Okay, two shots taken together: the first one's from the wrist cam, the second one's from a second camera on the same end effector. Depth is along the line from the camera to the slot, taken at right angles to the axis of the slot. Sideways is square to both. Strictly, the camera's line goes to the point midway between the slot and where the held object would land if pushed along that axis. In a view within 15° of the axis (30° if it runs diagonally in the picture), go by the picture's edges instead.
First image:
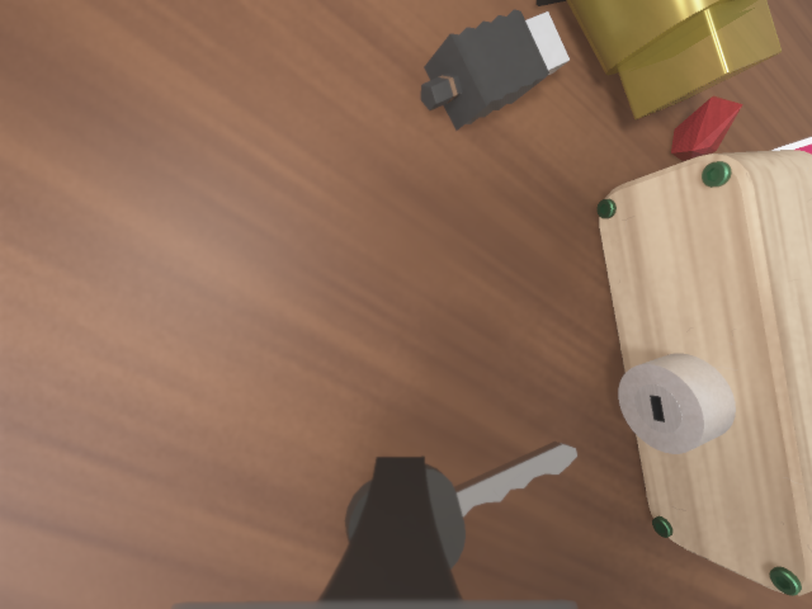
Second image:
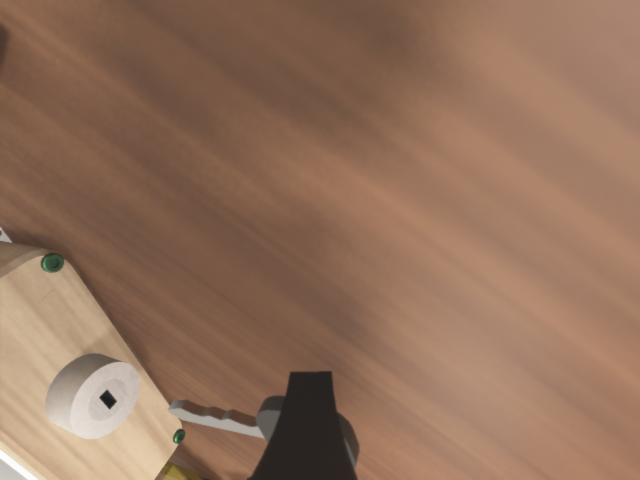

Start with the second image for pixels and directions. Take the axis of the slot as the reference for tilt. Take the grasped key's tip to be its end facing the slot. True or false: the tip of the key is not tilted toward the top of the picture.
True
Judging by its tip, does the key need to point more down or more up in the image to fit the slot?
up
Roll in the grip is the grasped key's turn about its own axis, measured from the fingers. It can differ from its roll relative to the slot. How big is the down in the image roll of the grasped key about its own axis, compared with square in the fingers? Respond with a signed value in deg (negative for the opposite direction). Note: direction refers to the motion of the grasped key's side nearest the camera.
+18
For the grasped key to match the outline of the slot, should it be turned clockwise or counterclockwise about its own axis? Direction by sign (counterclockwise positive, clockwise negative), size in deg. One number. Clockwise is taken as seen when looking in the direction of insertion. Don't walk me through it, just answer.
+1
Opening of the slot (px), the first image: (657, 408)
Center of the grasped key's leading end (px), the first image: (572, 450)
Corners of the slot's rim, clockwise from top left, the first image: (649, 394), (660, 396), (665, 422), (653, 420)
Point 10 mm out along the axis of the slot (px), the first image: (629, 420)
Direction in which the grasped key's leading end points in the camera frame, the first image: [0.91, -0.26, 0.32]
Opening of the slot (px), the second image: (108, 399)
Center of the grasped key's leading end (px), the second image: (172, 407)
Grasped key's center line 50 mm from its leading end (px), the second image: (342, 442)
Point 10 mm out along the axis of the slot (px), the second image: (130, 409)
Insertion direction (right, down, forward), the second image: [-0.89, -0.09, 0.44]
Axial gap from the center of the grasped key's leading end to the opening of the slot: 25.3 mm
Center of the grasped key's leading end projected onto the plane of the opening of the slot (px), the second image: (112, 383)
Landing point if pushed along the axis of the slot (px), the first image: (647, 418)
